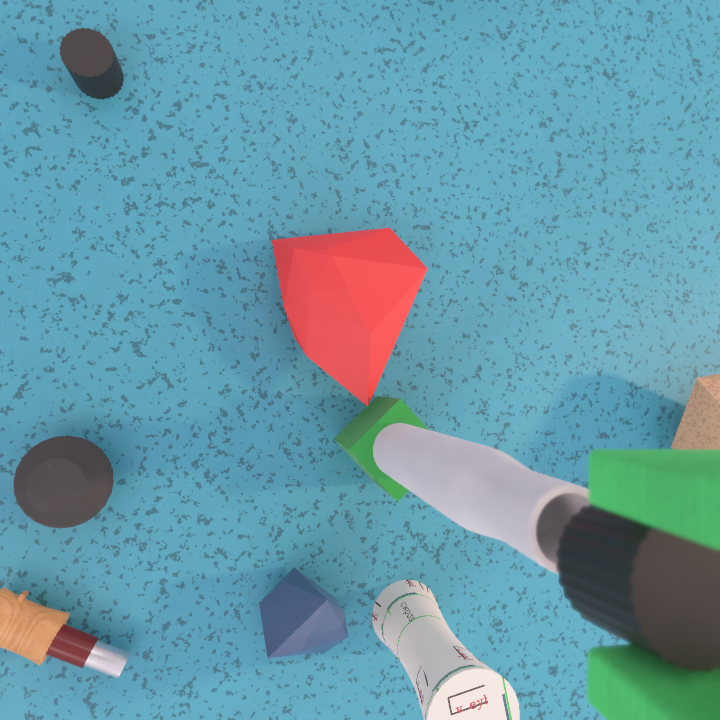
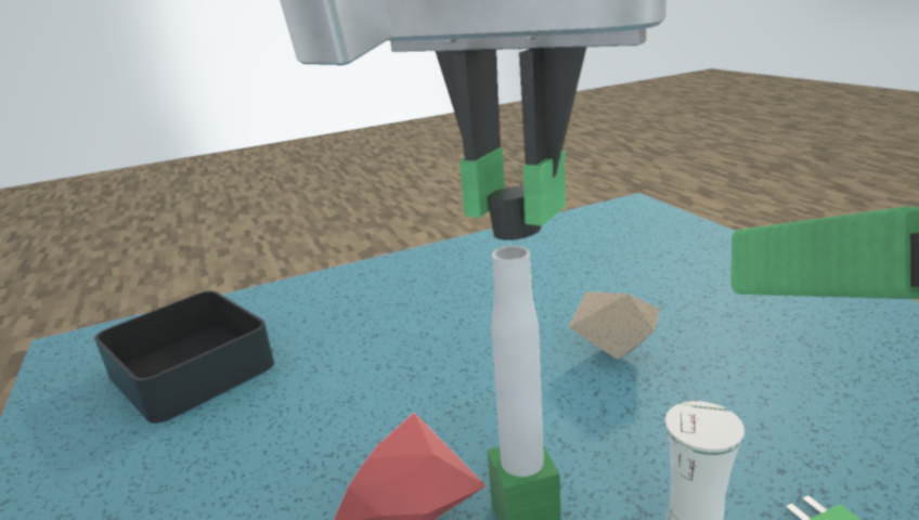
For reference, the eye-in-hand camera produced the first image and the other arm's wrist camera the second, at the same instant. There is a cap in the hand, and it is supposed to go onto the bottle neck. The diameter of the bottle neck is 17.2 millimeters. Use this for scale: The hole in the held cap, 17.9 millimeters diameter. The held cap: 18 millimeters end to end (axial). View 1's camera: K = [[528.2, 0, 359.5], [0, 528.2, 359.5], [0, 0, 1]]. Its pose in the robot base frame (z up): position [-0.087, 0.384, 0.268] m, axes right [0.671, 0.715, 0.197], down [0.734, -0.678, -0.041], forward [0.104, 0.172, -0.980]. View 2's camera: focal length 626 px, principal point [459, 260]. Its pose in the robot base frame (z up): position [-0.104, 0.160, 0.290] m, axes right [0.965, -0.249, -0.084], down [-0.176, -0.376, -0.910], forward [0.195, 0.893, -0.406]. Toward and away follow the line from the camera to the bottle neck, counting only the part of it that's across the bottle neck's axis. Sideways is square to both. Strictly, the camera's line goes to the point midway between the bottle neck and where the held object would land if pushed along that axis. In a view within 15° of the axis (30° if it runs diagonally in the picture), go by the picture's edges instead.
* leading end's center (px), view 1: [612, 562]
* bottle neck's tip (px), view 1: [569, 529]
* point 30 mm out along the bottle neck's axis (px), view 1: [698, 590]
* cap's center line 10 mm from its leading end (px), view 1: [654, 576]
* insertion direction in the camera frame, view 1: [-0.20, 0.04, 0.98]
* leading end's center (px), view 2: [517, 231]
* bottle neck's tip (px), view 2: [510, 253]
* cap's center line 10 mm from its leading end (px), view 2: [513, 210]
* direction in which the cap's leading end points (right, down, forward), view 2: [0.19, 0.92, 0.34]
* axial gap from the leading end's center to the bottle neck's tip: 0.0100 m
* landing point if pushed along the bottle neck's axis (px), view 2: [518, 252]
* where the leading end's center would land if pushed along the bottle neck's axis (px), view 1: [577, 545]

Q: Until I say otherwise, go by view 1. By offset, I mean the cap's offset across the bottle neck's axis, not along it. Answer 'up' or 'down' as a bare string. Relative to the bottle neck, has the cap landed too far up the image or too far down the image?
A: down

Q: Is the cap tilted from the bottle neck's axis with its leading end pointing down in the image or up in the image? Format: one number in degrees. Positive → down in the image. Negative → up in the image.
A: 6

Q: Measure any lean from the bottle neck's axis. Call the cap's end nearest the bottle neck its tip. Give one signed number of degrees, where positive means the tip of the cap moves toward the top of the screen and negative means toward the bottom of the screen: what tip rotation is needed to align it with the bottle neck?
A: 6

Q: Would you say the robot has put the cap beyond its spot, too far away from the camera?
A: Yes

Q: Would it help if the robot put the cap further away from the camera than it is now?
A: No

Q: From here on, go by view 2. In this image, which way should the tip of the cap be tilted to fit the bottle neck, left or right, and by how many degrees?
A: Left, 6 degrees

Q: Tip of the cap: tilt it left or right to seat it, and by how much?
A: Left by 6°
